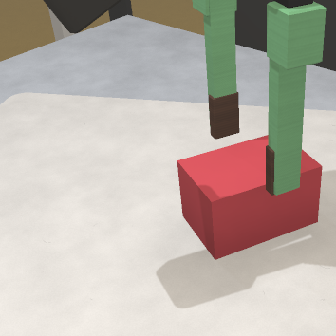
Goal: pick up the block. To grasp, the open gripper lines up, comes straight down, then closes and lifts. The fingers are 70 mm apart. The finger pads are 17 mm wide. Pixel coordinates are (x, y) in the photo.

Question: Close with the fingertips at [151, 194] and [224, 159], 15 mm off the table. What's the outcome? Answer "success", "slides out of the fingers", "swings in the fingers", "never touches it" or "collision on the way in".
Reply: never touches it
